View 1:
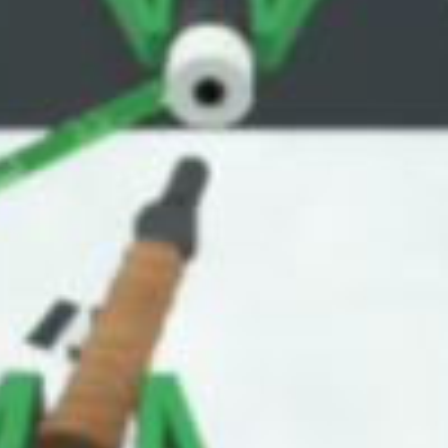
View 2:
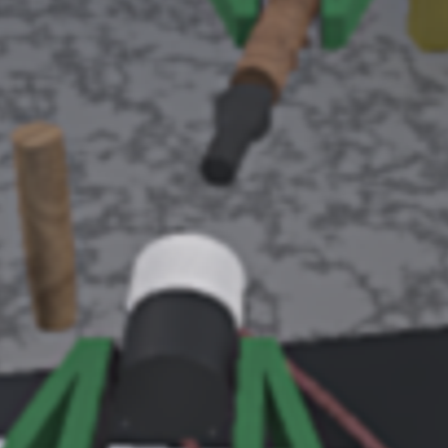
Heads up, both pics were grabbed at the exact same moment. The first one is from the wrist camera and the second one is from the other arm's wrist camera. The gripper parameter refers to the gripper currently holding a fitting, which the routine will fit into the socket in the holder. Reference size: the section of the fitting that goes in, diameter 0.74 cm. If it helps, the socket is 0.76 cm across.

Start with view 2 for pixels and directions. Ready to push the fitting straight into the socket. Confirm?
No. Swing the fitting's back end 11.3 degrees left, pivoting on its tip. Shift the fitting 0.29 cm left. Then slide it straight in.
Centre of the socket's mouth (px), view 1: (209, 92)
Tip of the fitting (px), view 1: (192, 169)
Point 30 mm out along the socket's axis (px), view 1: (208, 169)
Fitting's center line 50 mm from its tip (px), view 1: (122, 342)
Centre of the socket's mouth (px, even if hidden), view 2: (189, 276)
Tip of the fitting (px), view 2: (216, 172)
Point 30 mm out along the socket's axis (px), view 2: (201, 172)
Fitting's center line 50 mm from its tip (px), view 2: (273, 47)
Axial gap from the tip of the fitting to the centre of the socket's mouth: 3.01 cm
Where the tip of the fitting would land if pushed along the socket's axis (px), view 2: (206, 276)
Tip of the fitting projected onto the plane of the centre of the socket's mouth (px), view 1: (195, 92)
